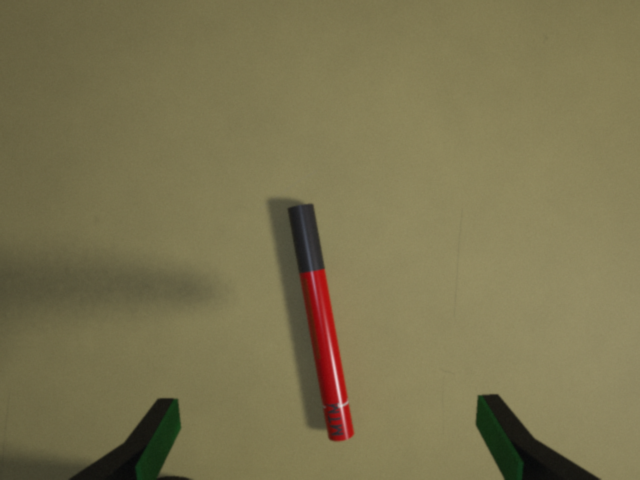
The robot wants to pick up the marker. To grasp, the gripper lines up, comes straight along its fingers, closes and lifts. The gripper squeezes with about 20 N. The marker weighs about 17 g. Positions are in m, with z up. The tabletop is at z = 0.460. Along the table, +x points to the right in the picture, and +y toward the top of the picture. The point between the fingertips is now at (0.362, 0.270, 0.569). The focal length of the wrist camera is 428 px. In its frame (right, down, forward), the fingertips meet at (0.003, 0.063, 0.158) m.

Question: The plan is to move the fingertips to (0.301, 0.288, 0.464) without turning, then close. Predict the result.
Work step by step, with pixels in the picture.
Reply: Open fingertips: (139, 319) and (315, 316)
Their height above the table: 0.004 m
Way in: a finger hits the marker at (323, 335).
Answer: A finger hits the marker on the way in.

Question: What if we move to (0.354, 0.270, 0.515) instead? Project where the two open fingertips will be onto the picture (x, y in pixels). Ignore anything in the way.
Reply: (200, 371) and (420, 368)

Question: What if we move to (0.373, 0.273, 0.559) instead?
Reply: (214, 396) and (493, 393)
